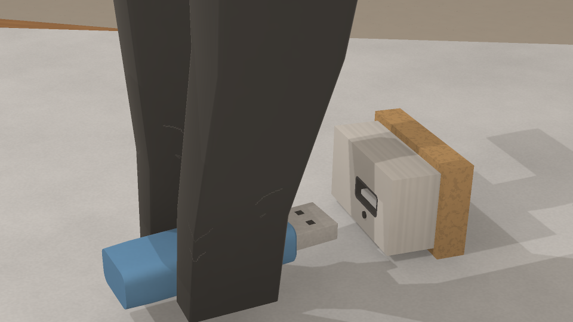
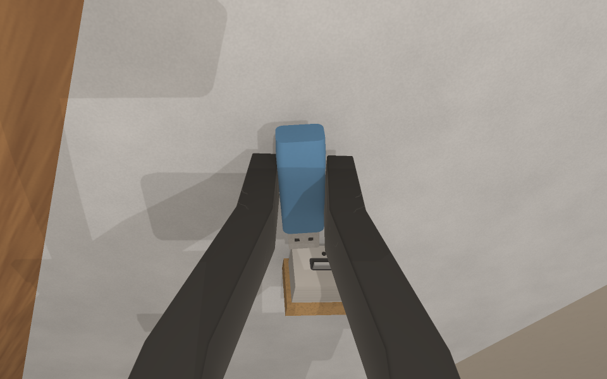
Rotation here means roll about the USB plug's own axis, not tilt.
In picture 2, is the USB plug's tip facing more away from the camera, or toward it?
Away
